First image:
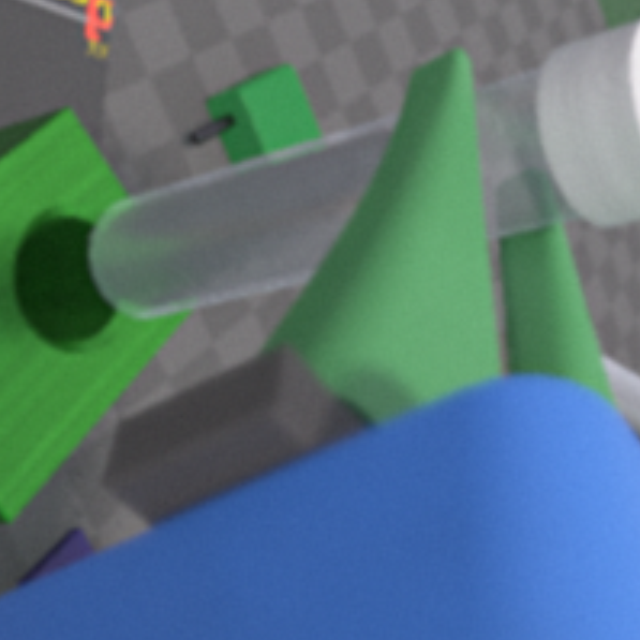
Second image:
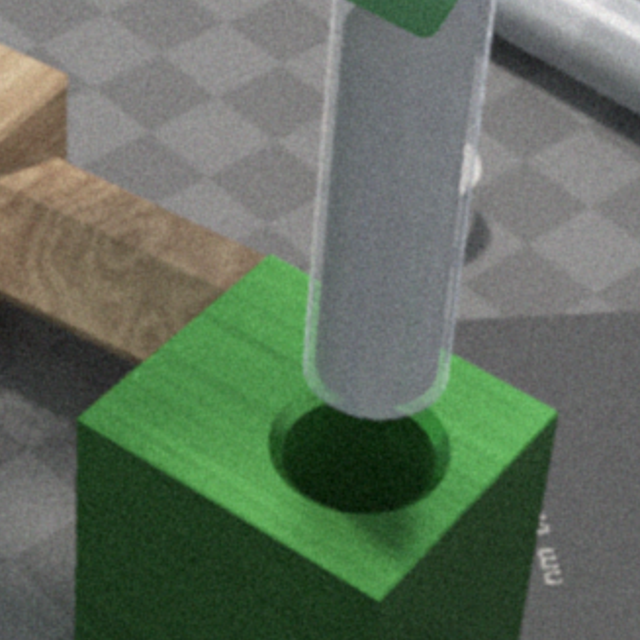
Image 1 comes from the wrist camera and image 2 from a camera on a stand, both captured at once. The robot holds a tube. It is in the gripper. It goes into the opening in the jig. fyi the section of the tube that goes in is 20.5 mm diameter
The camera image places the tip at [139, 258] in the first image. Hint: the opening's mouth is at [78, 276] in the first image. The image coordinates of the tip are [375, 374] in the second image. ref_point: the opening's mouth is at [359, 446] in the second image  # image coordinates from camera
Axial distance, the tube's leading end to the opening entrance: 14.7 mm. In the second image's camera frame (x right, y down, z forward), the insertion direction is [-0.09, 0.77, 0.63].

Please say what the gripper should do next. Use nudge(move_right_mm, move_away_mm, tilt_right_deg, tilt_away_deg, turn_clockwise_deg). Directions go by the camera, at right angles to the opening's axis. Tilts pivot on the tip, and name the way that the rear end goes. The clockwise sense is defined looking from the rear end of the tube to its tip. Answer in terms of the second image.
nudge(-1.0, 0.1, 0, -4, 0)
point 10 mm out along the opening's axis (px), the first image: [118, 267]
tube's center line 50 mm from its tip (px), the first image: [357, 198]
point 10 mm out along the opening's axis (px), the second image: [365, 397]
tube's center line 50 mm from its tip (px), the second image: [405, 82]
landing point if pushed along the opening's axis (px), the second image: [366, 447]
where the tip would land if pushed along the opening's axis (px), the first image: [80, 271]
